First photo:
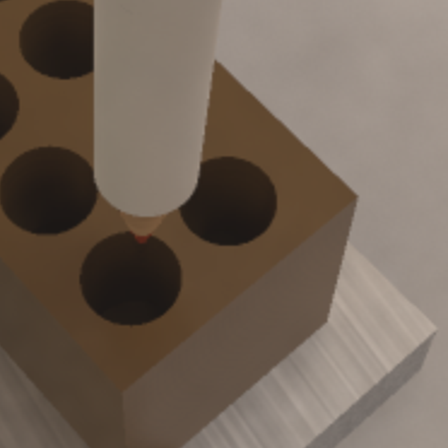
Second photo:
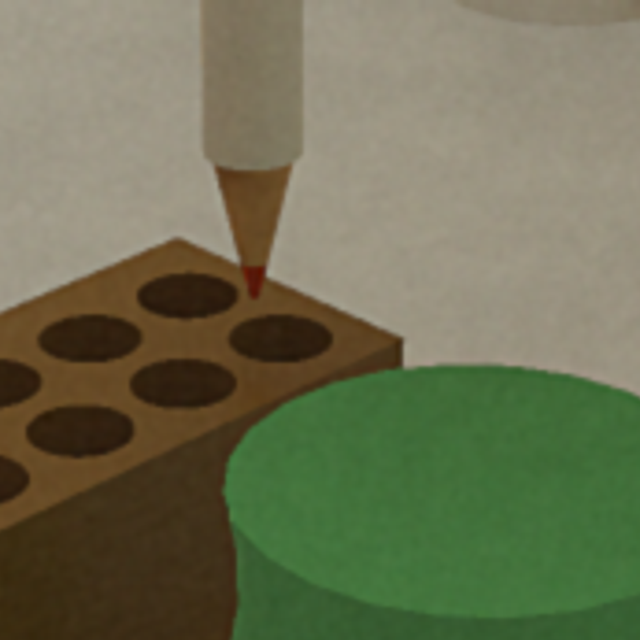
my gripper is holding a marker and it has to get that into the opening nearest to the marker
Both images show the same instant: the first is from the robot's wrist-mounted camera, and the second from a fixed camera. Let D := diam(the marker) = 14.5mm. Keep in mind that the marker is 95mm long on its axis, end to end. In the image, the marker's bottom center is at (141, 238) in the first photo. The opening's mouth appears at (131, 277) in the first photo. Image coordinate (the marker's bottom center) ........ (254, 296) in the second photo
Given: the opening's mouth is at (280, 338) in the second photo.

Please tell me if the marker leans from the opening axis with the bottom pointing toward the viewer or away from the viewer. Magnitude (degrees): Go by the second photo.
Toward, 2 degrees
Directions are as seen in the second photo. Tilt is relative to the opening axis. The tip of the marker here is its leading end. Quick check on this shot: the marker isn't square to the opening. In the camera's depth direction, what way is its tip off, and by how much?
Toward the camera, 2°
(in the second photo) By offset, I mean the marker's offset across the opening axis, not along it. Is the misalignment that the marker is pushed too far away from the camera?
Yes
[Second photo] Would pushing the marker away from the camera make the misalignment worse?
Yes
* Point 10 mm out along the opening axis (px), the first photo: (129, 250)
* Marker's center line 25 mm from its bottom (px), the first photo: (146, 160)
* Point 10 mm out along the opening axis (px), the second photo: (280, 276)
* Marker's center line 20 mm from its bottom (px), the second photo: (253, 167)
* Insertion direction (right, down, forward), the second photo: [0.00, 0.80, 0.60]
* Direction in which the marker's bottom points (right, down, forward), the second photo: [0.01, 0.82, 0.57]
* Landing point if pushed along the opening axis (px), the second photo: (254, 334)
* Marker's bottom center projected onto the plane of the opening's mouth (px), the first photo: (141, 255)
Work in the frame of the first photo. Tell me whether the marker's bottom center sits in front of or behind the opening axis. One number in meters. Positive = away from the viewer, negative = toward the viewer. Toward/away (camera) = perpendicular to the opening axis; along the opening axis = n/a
0.0036
